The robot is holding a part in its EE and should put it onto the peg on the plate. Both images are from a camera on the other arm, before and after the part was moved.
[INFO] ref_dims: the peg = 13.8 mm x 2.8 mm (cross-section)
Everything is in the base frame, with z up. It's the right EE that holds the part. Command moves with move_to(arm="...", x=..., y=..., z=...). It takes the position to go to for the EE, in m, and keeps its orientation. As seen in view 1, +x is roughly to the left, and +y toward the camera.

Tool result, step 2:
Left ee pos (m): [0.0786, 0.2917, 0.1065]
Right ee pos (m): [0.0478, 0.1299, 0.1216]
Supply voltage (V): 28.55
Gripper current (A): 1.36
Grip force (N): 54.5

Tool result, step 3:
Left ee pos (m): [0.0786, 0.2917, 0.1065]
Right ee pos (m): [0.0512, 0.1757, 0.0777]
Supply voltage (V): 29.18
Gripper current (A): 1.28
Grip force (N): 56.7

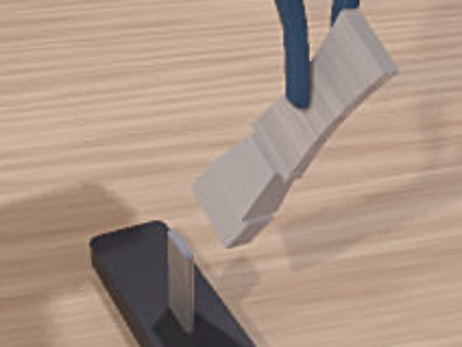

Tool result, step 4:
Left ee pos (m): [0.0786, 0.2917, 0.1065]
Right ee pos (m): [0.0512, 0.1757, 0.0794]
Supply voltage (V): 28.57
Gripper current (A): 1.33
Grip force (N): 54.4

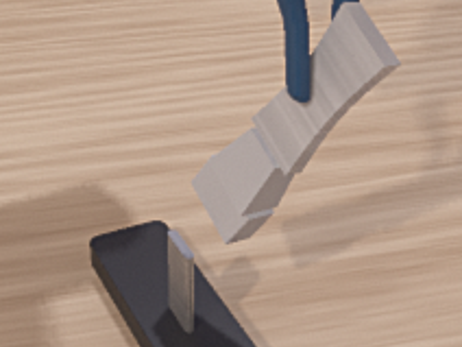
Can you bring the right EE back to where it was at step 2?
move_to(arm="right", x=0.0478, y=0.1299, z=0.1216)
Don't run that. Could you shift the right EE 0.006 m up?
move_to(arm="right", x=0.0512, y=0.1757, z=0.0854)
